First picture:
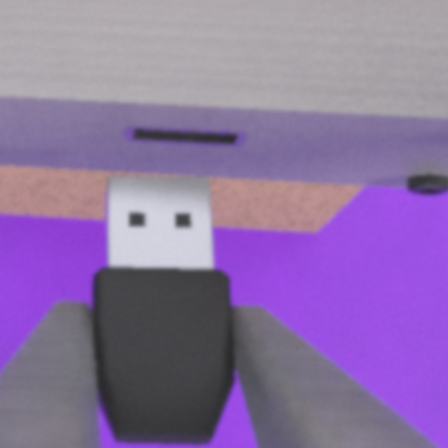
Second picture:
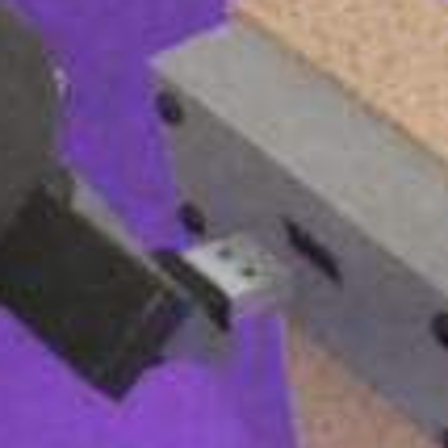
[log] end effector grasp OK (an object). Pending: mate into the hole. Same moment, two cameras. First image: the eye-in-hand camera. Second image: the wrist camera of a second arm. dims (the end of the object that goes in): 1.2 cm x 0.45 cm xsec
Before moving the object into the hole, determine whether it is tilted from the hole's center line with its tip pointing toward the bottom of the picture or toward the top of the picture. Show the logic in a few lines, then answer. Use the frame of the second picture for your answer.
Tip at (268, 264)
10 mm back along its center line: (210, 286)
If it were straight, that would be at (209, 295)
The difference has a component of 7.4 px toward the top of the picture
At about 7.29 px/mm, that's 7.4 / 7.29 = 1.0 mm
Its back end leans asin(1.0 / 10) = 6° that way, so its tip points toward the bottom of the picture
=> down
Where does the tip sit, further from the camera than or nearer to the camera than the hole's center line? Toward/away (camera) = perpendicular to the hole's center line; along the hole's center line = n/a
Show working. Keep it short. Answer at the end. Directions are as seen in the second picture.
The second picture: tip at (268, 264), hole at (312, 251)
The first picture: tip at (157, 183), hole at (184, 136)
Let g be the gap along the axis, d the offset away from the second picture's camera, and s the offset downward in the second picture
s ≈ -1.3 mm
In the second picture it looks 6.4 mm out along the axis: 0.92 g + 0.39 d = 6.4
In the first picture it looks -3.0 mm across the axis (right is positive): -0.77 d + 0.64 s = -3.0
Solving: g = 5.8 mm, d = 2.8 mm
=> further
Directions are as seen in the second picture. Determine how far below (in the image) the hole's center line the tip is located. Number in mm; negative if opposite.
-1.3
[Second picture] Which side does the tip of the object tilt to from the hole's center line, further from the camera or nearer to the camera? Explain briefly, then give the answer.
If it were straight, the object would be seen about 68° from end-on
It's seen about 58° from end-on
Its back end leans 68 - 58 = 10° nearer to the camera, so its tip points further from the camera
=> further
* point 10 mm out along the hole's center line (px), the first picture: (181, 218)
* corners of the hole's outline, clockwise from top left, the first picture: (133, 128), (239, 133), (234, 144), (132, 138)
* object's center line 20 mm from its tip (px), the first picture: (160, 345)
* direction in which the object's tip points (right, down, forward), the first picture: [0.04, -0.91, 0.41]
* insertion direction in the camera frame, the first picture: [0.08, -0.97, 0.22]
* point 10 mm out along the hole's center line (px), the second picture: (254, 282)
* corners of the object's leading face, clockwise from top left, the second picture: (242, 230), (295, 272), (293, 298), (241, 256)
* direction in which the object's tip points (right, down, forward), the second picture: [0.72, -0.36, 0.60]
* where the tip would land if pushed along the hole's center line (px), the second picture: (300, 246)
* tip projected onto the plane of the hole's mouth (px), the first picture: (159, 137)
